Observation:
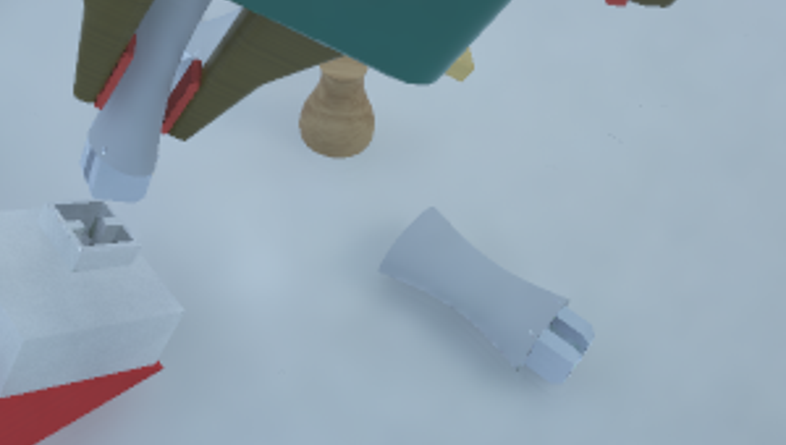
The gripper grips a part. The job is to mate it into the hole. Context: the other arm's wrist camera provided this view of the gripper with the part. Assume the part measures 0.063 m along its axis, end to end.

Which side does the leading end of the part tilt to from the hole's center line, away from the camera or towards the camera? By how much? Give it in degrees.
Towards, 3.6°

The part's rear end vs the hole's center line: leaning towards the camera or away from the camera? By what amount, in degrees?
Away, 3.6°

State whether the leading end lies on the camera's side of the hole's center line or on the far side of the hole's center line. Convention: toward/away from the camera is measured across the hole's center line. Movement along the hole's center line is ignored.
Far side

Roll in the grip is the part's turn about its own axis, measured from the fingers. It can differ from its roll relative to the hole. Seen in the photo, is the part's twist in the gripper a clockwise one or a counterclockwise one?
It's a counterclockwise twist.

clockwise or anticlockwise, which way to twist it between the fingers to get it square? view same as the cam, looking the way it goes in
clockwise

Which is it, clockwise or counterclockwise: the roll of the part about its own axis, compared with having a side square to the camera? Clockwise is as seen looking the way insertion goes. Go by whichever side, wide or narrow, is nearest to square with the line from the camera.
Counterclockwise

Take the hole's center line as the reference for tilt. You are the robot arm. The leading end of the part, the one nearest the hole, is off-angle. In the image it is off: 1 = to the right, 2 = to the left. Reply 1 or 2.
1

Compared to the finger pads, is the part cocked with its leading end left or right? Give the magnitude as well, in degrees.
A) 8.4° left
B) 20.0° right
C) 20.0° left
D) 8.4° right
D

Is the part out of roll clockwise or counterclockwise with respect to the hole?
Clockwise

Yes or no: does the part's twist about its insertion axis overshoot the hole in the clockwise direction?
Yes

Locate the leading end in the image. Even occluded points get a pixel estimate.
(108, 189)

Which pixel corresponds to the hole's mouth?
(93, 222)

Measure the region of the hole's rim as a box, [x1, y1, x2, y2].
[55, 201, 131, 245]

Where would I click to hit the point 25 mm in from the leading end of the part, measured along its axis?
(135, 107)

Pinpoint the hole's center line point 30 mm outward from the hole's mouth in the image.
(135, 134)

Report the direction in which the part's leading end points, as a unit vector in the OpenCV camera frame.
[-0.32, 0.79, 0.52]

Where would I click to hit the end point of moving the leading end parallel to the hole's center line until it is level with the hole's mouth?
(94, 218)

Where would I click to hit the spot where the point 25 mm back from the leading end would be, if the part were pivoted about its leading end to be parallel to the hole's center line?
(144, 113)

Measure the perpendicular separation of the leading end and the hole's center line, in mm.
2.1 mm
